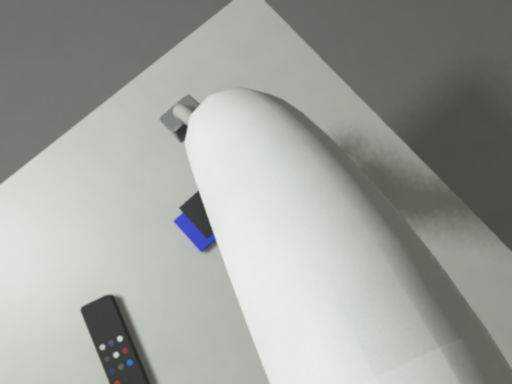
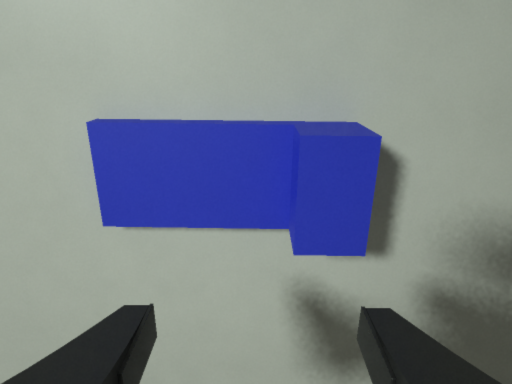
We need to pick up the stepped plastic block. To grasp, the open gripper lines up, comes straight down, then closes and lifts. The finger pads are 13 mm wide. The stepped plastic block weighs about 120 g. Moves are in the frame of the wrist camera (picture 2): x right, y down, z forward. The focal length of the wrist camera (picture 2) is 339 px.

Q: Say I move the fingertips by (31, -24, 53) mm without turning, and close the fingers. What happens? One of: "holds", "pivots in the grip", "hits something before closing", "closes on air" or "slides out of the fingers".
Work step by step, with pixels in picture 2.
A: Open fingertips: (256, 223) and (391, 225)
Their height above the table: 34 mm
Way in: clear.
The fingers overlap it by 4 mm from their tips.
Width at the pads: 32 mm
Once gripped, the pads press on it head-on.
Weight: about 120 g
Center of mass: (261, 180), 35 mm horizontally from the middle of where it's gripped
The pads can hold that.
Answer: holds

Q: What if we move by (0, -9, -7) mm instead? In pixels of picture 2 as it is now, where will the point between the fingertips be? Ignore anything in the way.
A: (256, 300)

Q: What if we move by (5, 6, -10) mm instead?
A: (273, 357)

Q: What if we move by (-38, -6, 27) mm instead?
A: (159, 279)
